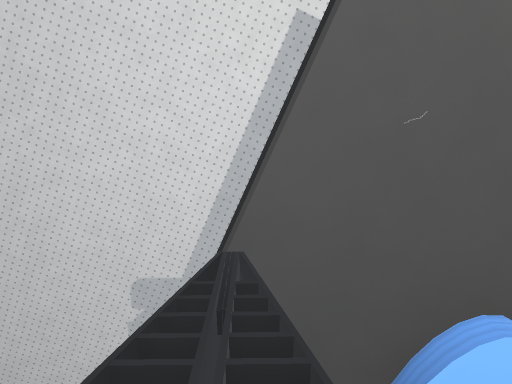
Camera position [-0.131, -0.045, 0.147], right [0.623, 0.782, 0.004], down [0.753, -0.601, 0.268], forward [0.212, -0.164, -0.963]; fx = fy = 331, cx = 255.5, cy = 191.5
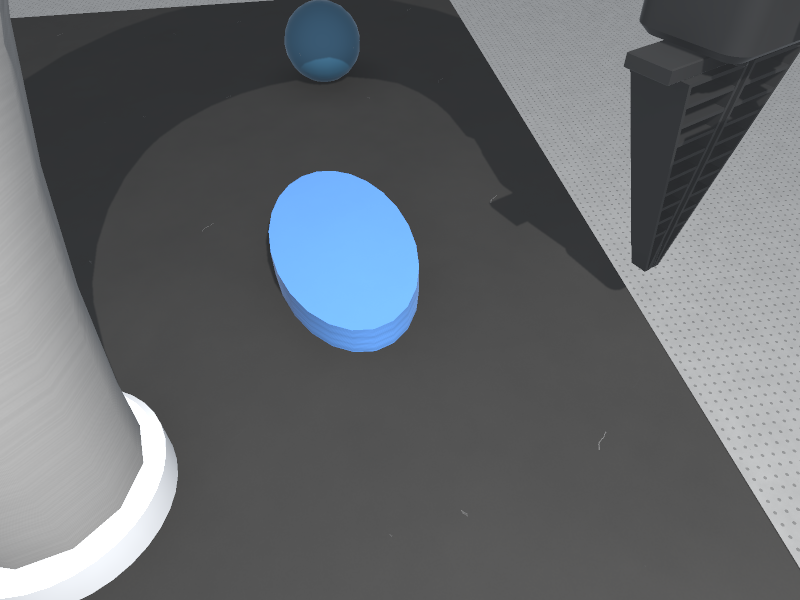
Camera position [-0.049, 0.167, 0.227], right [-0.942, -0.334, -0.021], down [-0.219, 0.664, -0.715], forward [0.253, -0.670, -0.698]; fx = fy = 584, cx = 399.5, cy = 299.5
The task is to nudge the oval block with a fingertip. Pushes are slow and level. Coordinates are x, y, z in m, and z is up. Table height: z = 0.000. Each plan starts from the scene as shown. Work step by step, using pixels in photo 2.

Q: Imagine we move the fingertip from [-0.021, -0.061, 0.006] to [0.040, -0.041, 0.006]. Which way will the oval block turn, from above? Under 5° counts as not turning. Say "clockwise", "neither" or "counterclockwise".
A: Center of mass: [342, 249]
Path: [500, 302] to [382, 302]
Looking along the push, its line passes 0.042 m left of the center of mass.
Pushing on the left turns it clockwise.
Answer: clockwise

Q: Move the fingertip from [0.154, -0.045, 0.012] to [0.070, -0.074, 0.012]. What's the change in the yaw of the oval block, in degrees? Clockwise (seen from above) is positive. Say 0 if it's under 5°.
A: Center of mass: [342, 249]
Path: [202, 247] to [353, 245]
Looking along the push, its line passes 0.001 m right of the center of mass.
That leaves almost no lever to turn it.
Answer: 0

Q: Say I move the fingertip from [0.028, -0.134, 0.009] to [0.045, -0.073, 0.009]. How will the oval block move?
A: Center of mass: [342, 249]
Path: [451, 205] to [392, 258]
Looking along the push, its line passes 0.030 m left of the center of mass.
Pushing on the left turns it clockwise.
Answer: It slides, and turns clockwise by about 20° (seen from above).

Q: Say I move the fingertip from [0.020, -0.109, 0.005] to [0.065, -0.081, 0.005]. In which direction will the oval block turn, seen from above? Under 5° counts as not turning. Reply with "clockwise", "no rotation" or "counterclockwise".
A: Center of mass: [342, 249]
Path: [452, 235] to [366, 249]
Looking along the push, its line passes 0.001 m right of the center of mass.
That leaves almost no lever to turn it.
Answer: no rotation

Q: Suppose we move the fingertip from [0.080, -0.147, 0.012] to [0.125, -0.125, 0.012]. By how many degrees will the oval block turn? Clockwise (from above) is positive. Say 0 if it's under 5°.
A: Center of mass: [342, 249]
Path: [382, 176] to [307, 183]
Looking along the push, its line passes 0.068 m right of the center of mass.
Pushing on the right turns it counterclockwise.
Answer: -20
